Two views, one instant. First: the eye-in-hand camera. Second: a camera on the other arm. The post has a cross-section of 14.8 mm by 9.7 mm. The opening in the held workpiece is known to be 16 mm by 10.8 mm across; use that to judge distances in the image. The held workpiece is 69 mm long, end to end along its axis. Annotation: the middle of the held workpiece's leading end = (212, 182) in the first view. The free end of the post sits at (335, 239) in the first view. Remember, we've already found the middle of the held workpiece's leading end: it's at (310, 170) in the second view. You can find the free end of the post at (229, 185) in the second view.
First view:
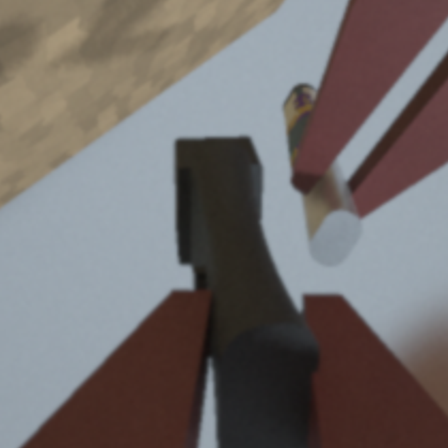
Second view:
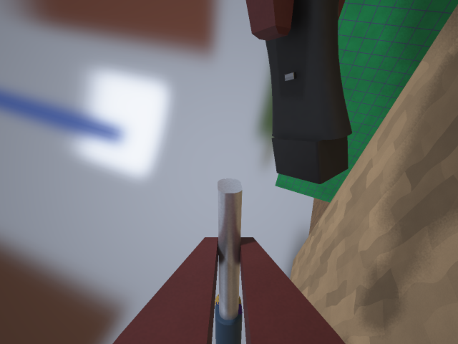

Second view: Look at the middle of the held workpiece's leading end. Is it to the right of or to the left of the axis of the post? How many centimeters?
right, 3.16 cm
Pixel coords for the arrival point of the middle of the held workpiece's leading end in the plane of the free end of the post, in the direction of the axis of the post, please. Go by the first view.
(214, 174)
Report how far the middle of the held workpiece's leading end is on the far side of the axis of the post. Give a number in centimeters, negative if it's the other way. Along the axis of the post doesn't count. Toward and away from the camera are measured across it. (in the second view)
0.88
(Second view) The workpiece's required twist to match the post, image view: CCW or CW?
CW
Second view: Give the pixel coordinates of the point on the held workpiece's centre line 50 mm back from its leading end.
(297, 30)
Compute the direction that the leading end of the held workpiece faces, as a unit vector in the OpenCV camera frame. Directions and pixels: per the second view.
[0.21, 0.92, 0.33]
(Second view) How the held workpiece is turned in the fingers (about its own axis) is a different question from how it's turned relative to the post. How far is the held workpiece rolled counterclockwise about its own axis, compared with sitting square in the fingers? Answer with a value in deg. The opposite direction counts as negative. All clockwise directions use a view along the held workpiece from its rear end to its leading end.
-1
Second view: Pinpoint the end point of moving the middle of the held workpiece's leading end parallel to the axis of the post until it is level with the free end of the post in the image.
(308, 183)
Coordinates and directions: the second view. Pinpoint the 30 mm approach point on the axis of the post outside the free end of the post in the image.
(230, 108)
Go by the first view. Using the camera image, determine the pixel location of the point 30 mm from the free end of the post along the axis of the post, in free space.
(352, 304)
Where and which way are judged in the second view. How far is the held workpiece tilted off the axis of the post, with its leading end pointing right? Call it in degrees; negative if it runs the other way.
12
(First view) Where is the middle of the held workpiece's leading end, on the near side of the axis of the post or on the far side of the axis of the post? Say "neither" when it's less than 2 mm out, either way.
near side
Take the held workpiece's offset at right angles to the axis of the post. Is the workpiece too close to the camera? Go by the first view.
Yes.
